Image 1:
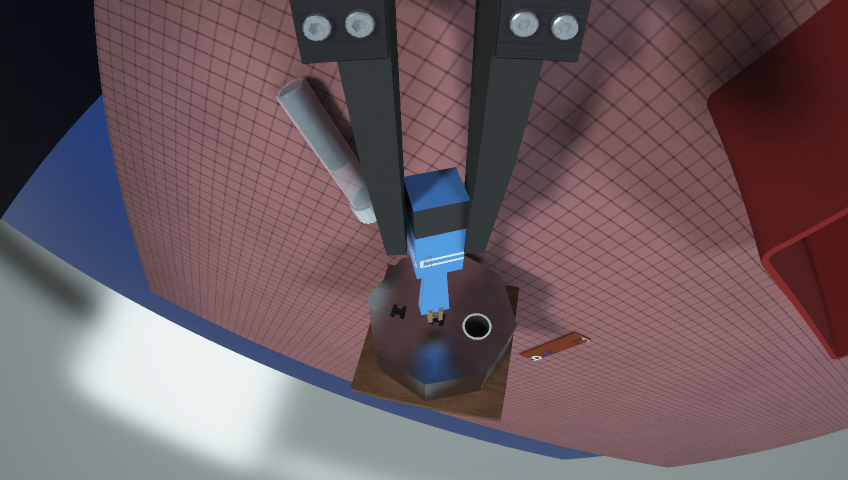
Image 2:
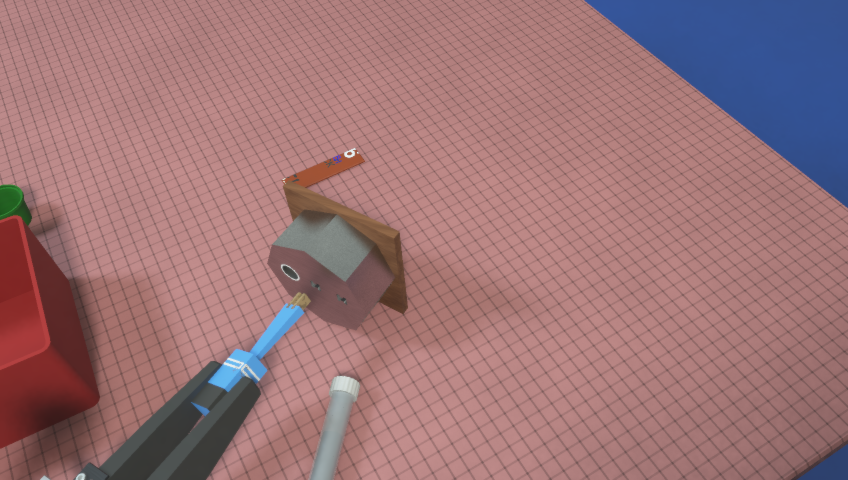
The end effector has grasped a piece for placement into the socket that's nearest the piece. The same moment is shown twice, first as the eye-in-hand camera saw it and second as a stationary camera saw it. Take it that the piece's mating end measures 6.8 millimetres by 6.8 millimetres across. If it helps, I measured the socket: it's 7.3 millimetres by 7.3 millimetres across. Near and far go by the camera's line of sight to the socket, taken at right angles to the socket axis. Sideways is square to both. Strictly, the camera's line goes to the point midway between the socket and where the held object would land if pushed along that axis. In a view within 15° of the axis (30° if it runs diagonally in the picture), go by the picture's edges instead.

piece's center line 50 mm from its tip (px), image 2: (252, 358)

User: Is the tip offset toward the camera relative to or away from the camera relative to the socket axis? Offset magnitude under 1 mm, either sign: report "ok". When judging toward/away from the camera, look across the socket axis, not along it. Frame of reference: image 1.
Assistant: toward

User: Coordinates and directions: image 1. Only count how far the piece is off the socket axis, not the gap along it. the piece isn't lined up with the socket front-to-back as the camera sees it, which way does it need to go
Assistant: back, away from the camera
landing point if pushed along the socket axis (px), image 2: (316, 283)
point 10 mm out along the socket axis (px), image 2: (305, 297)
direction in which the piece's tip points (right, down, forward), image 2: [0.53, -0.68, 0.51]
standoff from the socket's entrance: 0.012 m

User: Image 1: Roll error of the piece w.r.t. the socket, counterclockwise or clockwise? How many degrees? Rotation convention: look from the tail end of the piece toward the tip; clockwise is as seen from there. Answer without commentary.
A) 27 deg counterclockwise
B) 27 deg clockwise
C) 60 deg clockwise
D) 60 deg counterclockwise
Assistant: A

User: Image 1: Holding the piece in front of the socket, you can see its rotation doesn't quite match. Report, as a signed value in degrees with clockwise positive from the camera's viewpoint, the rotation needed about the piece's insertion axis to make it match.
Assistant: +27 degrees

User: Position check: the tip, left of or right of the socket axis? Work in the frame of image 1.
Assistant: left

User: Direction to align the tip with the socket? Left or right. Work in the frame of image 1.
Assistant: right

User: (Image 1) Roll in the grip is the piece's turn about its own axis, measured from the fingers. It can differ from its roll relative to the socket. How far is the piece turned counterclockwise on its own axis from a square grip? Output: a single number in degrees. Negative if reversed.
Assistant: 13
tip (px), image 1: (433, 315)
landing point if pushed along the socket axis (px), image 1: (433, 325)
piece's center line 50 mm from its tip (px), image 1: (434, 258)
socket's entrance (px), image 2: (315, 285)
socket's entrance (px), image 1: (437, 319)
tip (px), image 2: (304, 296)
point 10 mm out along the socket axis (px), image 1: (437, 310)

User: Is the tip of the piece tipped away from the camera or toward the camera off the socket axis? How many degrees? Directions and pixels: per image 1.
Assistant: 0 deg
